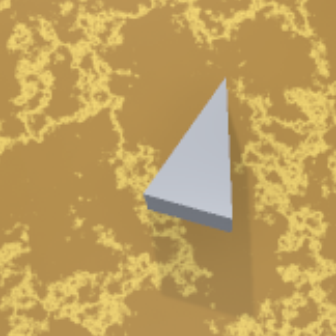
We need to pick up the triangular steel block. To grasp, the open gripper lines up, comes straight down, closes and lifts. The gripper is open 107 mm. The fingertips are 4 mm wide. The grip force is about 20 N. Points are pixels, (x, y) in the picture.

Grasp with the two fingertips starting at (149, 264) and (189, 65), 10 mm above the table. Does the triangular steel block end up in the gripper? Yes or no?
No
